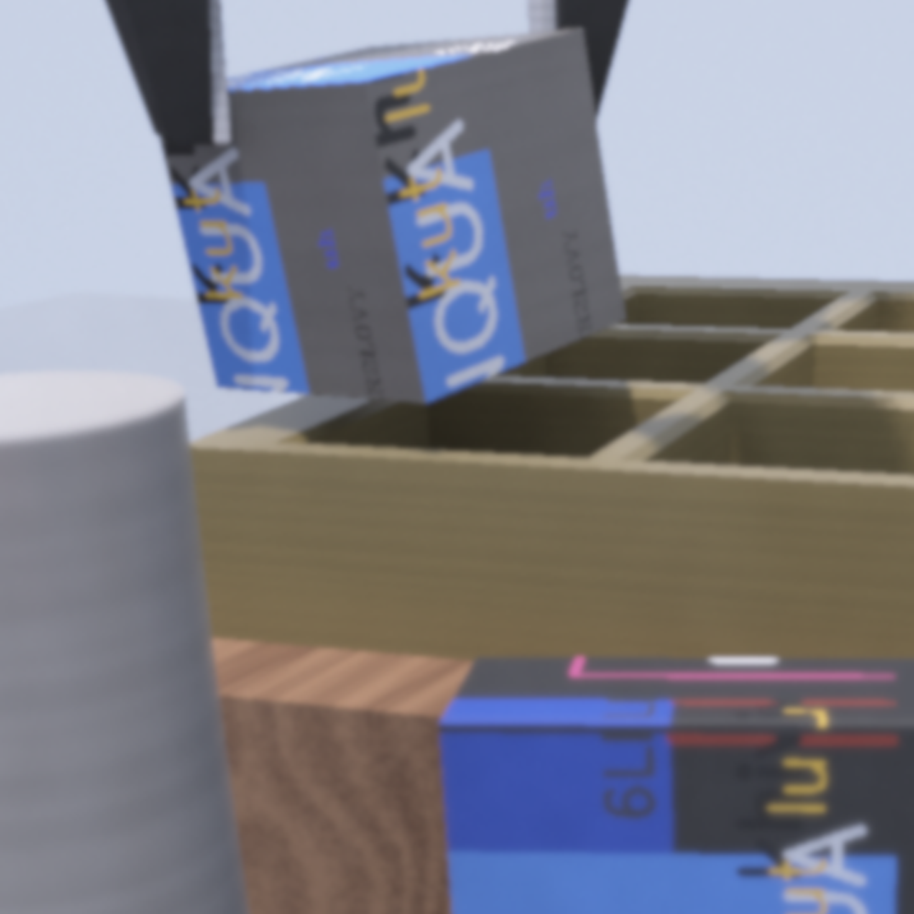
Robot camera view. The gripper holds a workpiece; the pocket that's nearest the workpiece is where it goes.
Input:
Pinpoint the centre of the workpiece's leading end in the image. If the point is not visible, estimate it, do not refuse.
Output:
(423, 354)
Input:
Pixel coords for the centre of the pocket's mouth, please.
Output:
(496, 414)
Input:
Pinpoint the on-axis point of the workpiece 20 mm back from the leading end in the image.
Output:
(397, 218)
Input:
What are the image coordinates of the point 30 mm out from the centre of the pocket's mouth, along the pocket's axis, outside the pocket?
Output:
(484, 206)
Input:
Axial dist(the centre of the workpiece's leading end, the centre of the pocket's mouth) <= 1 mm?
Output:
no
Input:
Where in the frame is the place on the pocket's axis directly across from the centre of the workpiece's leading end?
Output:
(492, 356)
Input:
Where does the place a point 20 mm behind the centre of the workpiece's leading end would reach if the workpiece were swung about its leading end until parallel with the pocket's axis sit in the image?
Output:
(414, 215)
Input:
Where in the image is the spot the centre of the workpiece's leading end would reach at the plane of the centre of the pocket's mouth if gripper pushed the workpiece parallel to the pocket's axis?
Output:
(427, 412)
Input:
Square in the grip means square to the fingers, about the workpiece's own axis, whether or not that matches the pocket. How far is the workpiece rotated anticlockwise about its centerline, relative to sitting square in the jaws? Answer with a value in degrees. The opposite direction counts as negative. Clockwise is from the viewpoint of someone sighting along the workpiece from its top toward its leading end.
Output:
20
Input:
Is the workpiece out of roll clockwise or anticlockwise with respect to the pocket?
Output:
clockwise
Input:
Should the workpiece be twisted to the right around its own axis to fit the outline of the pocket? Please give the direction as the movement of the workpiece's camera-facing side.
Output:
yes
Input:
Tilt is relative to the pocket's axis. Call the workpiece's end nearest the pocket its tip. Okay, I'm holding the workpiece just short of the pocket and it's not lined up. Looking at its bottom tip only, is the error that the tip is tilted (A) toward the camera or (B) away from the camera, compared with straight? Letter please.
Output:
B
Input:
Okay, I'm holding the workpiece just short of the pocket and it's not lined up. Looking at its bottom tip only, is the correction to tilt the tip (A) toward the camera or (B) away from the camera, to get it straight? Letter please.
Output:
A
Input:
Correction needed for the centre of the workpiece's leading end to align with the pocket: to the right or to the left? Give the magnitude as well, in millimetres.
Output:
10.0 mm right
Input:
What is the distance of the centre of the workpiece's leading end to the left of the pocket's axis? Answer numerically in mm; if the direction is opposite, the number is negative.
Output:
10.0
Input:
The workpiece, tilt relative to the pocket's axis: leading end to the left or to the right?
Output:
right
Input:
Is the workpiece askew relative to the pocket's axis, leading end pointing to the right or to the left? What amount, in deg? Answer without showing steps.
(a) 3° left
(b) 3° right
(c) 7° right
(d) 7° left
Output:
c
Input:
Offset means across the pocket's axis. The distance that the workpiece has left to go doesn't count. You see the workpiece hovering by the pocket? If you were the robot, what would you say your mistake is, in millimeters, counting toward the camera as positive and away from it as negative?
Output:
-4.4 mm
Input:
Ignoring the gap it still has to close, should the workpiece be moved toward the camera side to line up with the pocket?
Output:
Yes
